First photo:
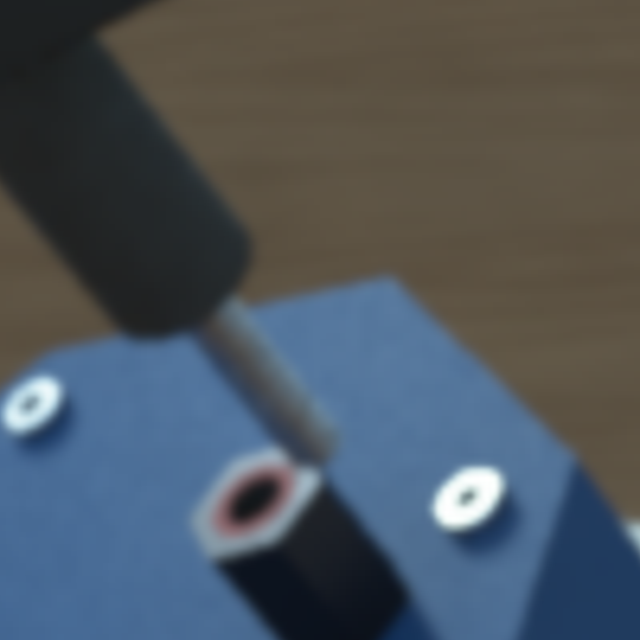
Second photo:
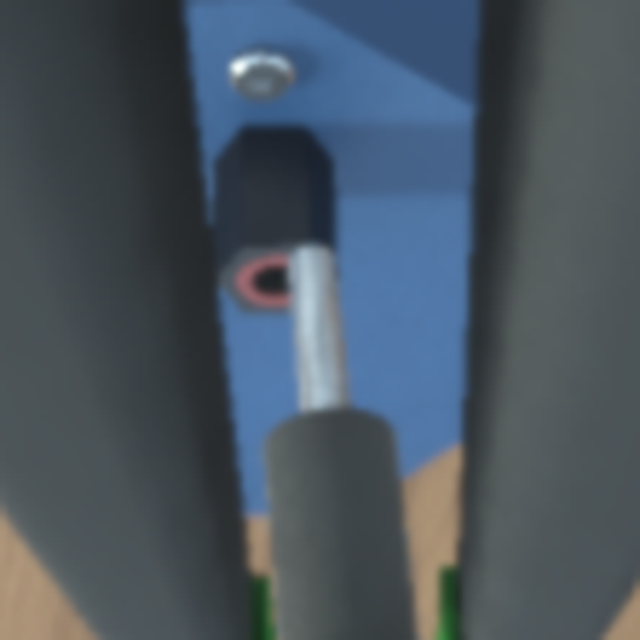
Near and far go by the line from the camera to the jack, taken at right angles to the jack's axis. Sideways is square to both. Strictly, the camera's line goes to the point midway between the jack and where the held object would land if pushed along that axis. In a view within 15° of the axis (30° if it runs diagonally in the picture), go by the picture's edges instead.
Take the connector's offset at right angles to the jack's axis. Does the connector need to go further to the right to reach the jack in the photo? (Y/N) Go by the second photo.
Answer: N
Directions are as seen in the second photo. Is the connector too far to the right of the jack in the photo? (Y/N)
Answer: Y
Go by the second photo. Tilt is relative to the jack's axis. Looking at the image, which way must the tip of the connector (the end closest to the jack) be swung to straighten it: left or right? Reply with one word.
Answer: right
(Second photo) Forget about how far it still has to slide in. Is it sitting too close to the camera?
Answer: Yes
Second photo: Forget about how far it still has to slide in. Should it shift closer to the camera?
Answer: No
